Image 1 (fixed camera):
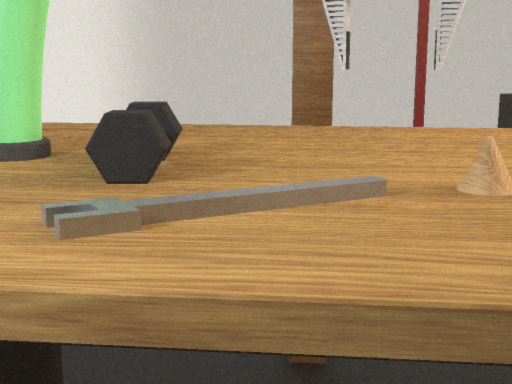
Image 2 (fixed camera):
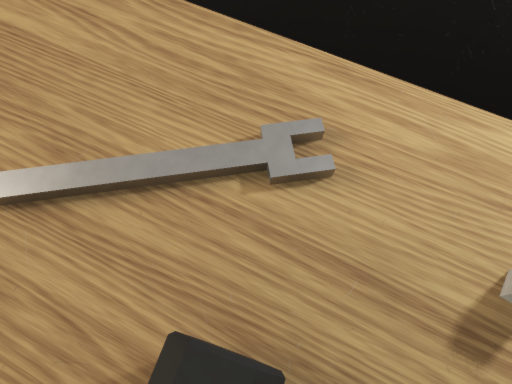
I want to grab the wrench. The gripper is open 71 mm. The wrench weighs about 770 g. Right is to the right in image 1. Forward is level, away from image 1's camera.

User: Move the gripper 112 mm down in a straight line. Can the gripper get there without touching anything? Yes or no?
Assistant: No
